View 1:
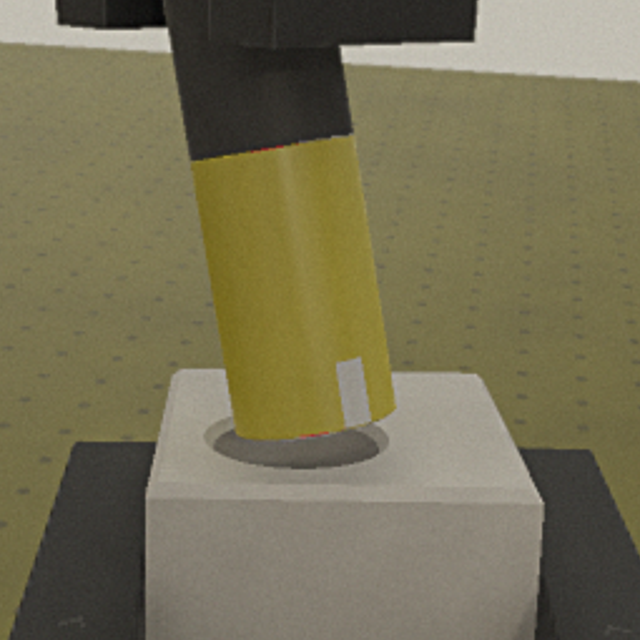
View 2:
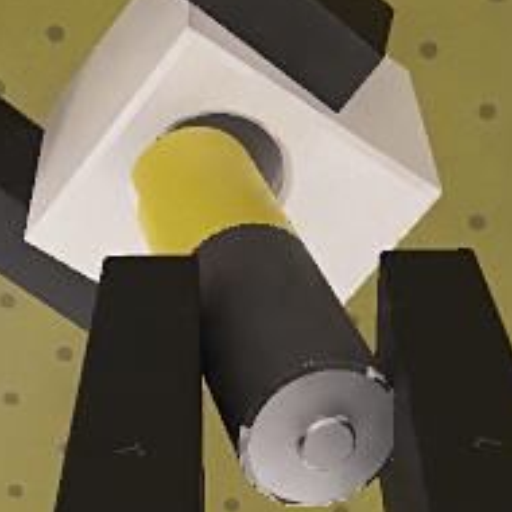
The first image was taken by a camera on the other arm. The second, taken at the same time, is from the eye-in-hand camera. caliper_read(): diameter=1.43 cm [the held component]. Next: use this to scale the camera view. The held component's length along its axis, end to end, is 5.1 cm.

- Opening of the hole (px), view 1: [296, 437]
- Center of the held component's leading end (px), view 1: [316, 423]
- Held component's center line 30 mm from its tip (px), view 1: [261, 81]
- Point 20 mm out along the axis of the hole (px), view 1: [301, 217]
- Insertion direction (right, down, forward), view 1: [-0.02, 0.97, 0.26]
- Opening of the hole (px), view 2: [218, 176]
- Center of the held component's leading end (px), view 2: [191, 184]
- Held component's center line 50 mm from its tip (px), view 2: [323, 437]
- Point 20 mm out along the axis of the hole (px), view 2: [221, 271]
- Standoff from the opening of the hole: 2.2 mm
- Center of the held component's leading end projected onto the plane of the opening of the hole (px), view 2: [191, 175]
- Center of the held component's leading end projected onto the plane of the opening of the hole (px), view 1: [315, 446]
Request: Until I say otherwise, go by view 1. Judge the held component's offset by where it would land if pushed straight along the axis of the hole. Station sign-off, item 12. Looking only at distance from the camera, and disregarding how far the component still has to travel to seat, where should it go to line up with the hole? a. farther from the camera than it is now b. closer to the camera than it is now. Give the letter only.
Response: a
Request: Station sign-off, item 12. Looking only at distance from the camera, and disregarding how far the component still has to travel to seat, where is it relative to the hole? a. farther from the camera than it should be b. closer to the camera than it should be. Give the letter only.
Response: b
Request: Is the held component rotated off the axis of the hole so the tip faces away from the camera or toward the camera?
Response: Toward
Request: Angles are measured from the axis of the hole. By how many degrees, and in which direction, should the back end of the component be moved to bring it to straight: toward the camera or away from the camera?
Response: 8°, toward the camera
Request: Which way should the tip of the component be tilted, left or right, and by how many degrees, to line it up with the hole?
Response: Left, 11 degrees
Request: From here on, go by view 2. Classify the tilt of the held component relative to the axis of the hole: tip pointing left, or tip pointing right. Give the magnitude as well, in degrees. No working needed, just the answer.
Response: Left, 13°
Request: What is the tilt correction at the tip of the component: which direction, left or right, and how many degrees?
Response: Right, 13°
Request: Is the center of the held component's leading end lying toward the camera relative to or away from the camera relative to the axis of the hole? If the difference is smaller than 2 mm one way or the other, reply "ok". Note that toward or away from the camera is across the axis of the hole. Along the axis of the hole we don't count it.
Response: ok
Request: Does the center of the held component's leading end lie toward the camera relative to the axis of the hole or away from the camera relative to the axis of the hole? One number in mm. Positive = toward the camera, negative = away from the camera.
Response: 0.2
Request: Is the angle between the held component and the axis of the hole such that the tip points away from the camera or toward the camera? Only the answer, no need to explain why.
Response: Away
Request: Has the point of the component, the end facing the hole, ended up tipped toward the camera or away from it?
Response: Away from it
